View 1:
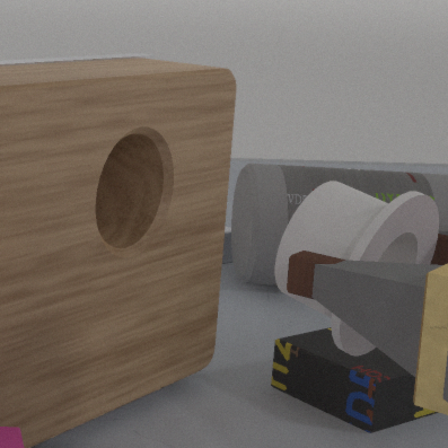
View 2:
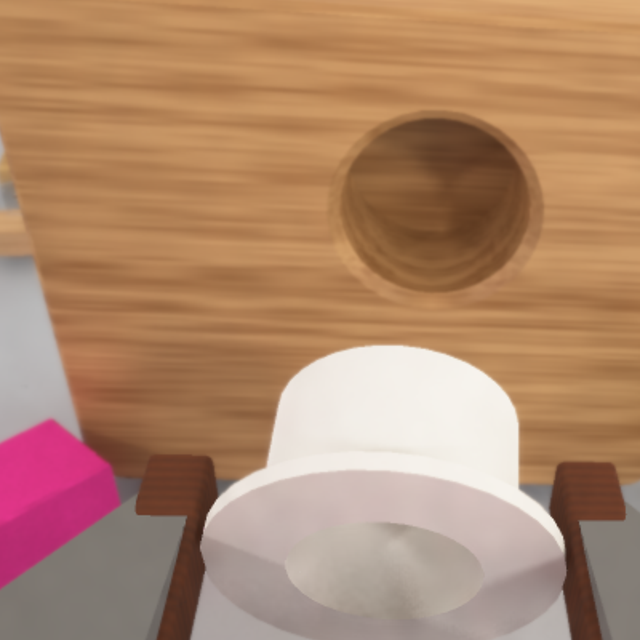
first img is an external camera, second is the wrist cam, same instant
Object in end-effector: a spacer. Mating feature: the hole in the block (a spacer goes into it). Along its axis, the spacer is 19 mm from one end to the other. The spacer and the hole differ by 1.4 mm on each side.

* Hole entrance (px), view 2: (436, 217)
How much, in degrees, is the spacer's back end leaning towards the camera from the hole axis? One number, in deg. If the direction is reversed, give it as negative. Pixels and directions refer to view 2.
-12
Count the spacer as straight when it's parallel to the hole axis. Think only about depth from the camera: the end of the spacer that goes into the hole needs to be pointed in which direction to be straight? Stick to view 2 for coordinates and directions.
Away from the camera
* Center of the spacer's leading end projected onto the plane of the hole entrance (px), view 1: (123, 195)
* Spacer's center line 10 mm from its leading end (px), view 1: (351, 257)
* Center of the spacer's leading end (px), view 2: (398, 427)
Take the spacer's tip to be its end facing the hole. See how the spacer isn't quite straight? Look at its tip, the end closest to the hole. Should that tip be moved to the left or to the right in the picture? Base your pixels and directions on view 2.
Left
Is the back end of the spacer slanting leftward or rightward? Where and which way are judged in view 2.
It slants leftward.
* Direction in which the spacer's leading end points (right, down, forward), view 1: [-0.66, -0.34, 0.67]
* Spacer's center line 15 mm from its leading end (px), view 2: (388, 538)
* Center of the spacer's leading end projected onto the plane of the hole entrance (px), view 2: (400, 215)
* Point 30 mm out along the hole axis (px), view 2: (442, 322)
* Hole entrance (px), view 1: (136, 192)
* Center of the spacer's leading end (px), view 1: (312, 238)
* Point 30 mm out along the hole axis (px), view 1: (238, 215)
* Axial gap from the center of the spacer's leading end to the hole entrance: 52.3 mm
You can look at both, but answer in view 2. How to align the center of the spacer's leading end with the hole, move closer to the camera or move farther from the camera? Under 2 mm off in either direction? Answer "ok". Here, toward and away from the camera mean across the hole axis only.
ok
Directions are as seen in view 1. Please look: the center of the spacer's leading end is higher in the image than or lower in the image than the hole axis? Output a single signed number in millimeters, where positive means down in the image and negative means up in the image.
1.4
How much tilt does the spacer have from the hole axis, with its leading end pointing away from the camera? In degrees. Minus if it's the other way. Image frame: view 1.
1
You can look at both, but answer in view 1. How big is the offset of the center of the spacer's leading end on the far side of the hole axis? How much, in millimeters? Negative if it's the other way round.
-5.6
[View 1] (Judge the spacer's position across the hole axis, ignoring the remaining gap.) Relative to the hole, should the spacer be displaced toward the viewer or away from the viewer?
Away from the viewer
